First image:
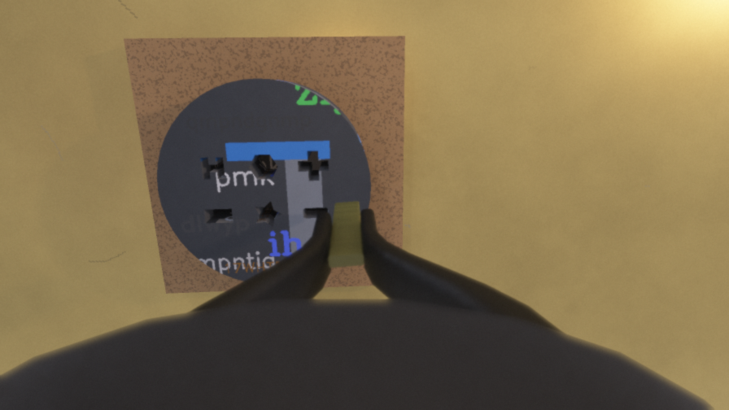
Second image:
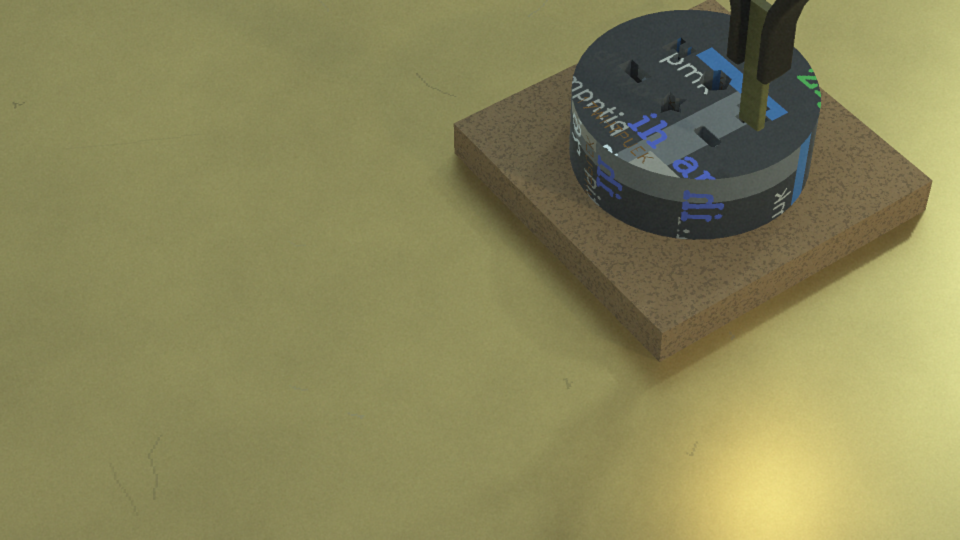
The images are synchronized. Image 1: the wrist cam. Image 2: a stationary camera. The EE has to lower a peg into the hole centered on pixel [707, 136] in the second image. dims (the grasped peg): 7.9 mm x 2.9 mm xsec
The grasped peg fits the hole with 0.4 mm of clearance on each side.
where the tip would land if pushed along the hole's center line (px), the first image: (346, 197)
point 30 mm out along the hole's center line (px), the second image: (716, 57)
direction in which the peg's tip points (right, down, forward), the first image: [-0.03, -0.29, 0.96]
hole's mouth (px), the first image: (315, 213)
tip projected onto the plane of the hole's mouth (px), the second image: (747, 150)
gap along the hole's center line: 11 mm
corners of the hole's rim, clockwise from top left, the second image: (692, 130), (702, 124), (722, 142), (712, 147)
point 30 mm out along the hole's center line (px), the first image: (309, 244)
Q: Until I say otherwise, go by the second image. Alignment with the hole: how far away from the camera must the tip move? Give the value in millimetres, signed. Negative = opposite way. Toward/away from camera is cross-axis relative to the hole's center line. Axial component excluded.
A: 4
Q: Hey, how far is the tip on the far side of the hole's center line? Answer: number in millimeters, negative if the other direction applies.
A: -4
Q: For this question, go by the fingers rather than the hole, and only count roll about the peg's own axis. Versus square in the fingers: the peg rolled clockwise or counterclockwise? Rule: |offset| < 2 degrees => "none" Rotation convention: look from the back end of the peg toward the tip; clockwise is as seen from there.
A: none
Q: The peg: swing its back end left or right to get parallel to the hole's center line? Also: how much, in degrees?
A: 1 degree right
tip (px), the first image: (347, 206)
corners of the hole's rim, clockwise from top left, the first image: (302, 208), (327, 207), (328, 217), (303, 218)
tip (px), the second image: (751, 122)
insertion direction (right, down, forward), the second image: [0.01, 0.67, 0.74]
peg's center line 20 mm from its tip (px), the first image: (346, 227)
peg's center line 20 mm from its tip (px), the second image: (757, 68)
